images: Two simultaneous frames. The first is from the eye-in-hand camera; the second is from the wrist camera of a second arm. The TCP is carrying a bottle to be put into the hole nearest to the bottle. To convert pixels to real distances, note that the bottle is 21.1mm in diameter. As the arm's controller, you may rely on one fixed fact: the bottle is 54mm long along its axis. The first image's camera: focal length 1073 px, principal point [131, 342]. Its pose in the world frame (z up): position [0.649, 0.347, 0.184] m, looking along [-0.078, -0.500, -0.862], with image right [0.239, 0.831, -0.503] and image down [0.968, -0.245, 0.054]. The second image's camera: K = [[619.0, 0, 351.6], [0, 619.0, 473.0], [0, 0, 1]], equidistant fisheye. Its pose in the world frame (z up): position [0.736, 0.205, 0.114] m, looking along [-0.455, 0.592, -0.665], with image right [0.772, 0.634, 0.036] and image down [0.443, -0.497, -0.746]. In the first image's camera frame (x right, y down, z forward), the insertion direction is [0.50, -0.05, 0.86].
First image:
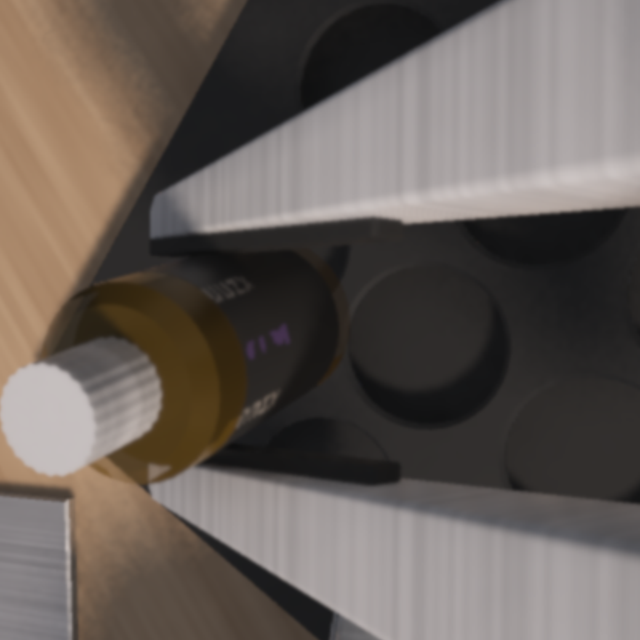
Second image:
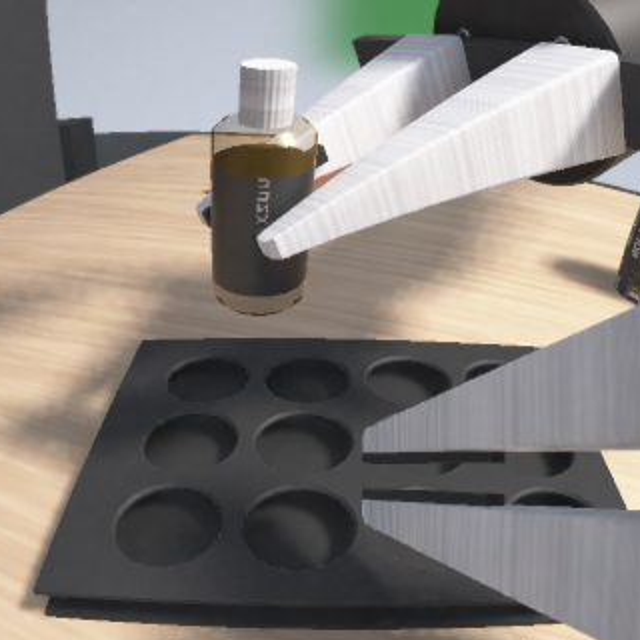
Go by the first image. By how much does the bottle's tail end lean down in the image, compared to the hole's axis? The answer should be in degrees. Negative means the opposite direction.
8.1
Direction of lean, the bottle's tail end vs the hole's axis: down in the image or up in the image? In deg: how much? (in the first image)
Down, 8.1 deg
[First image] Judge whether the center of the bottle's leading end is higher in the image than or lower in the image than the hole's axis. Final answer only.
Higher
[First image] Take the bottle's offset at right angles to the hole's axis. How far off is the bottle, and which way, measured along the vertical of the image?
7.3 mm toward the top
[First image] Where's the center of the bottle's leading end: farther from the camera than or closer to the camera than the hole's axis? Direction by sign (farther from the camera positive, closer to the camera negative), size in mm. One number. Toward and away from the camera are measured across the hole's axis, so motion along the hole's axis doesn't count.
6.7
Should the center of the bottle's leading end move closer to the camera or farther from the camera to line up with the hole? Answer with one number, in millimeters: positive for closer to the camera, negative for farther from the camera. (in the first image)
6.7
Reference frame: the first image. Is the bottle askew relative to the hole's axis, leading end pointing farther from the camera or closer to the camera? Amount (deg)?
Closer, 1.8 deg
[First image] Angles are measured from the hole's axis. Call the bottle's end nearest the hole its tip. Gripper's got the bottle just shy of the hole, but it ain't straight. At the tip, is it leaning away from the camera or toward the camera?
Toward
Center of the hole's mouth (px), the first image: [422, 345]
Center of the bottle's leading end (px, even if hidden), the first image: [278, 315]
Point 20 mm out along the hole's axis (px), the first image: [386, 353]
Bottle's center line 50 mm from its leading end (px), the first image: [68, 410]
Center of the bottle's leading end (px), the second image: [258, 295]
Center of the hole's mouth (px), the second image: [303, 440]
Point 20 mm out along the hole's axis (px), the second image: [302, 377]
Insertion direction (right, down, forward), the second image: [-0.04, 0.75, 0.67]
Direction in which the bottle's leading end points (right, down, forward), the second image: [-0.11, 0.65, 0.75]
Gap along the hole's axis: 42.1 mm
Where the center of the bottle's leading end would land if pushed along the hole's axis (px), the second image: [266, 437]
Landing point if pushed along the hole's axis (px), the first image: [376, 307]
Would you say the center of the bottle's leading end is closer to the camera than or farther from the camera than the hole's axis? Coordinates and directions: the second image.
Farther
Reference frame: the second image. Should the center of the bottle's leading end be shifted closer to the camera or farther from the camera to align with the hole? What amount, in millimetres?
Closer, 1.7 mm
